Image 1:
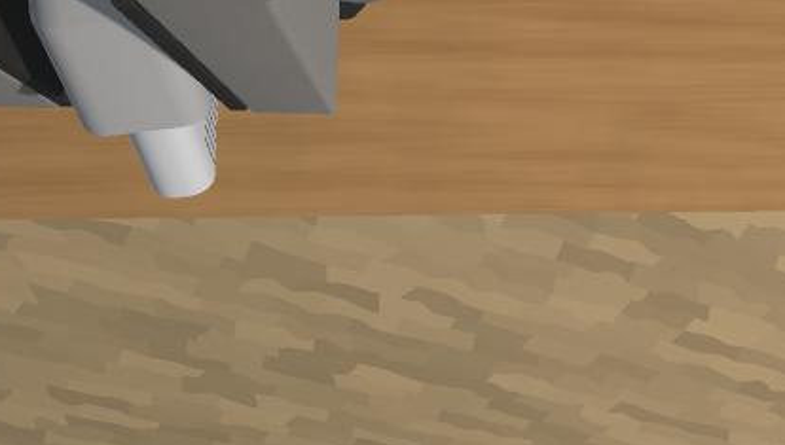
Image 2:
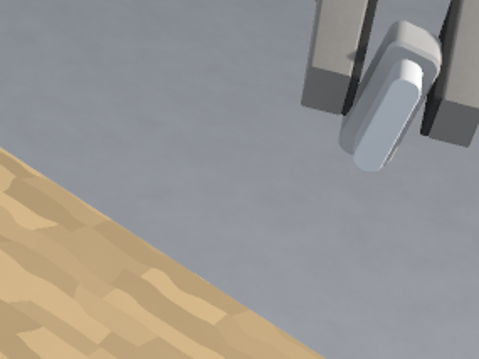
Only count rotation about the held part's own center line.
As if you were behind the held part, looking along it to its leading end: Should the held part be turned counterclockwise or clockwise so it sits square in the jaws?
clockwise
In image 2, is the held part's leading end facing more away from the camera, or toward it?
toward
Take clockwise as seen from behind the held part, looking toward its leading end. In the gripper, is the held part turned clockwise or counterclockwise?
counterclockwise
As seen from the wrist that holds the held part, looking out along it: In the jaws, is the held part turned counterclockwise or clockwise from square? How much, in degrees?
counterclockwise, 12.9 degrees
